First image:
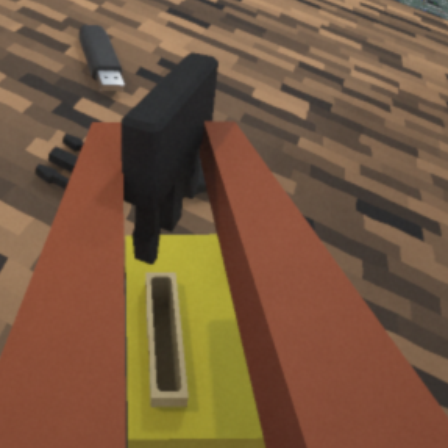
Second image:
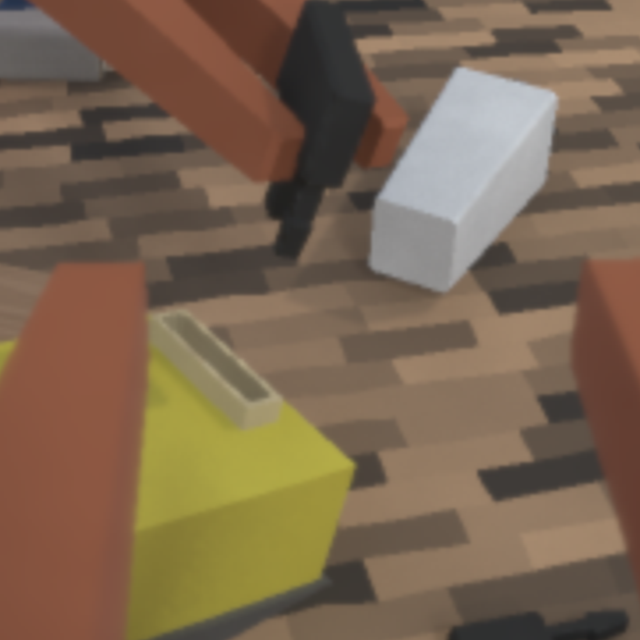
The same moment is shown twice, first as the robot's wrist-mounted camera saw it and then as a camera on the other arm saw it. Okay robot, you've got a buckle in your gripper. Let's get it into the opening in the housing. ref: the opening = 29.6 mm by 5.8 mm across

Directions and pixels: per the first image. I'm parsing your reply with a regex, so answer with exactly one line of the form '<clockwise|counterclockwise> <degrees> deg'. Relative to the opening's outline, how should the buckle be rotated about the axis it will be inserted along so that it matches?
counterclockwise 27.7 deg
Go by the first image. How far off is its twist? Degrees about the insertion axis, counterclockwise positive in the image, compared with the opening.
-27.7
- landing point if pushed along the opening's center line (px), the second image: [236, 375]
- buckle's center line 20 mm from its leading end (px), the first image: [171, 146]
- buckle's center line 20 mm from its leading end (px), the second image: [313, 116]
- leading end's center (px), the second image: [276, 212]
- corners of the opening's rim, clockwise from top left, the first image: [150, 276], [171, 276], [182, 391], [156, 391]
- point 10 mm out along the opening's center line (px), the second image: [225, 310]
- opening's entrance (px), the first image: [164, 328]
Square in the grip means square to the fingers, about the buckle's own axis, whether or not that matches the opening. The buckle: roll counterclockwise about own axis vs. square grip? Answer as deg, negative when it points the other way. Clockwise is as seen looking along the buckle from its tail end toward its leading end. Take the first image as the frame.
-27.8
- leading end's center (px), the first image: [167, 222]
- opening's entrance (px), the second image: [214, 355]
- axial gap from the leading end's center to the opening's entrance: 33.7 mm
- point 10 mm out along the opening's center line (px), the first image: [166, 308]
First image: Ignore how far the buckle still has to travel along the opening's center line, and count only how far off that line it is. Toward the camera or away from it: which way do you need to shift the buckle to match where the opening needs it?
Toward
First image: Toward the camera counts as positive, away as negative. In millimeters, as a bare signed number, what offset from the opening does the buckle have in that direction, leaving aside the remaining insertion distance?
-6.7
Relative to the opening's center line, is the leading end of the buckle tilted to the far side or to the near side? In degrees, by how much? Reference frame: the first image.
9.3° to the near side
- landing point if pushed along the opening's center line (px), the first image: [162, 303]
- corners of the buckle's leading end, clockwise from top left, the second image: [256, 169], [278, 173], [298, 260], [274, 255]
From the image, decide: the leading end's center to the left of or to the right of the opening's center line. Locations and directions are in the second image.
right
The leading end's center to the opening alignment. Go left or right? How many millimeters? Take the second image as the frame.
4.8 mm left
